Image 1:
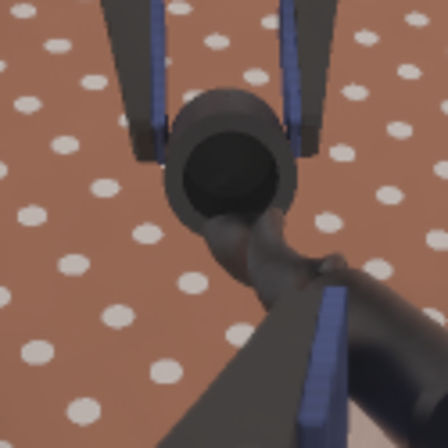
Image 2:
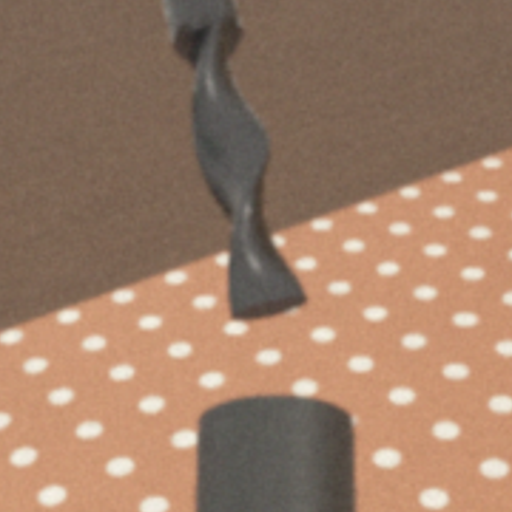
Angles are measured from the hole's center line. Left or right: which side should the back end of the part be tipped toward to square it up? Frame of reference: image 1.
Left

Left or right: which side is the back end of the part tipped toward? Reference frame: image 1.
Right

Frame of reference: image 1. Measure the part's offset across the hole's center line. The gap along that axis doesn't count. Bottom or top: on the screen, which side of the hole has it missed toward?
bottom

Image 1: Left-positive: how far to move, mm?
1 mm

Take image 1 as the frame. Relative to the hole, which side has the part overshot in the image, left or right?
Right

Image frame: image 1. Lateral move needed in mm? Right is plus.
-1 mm
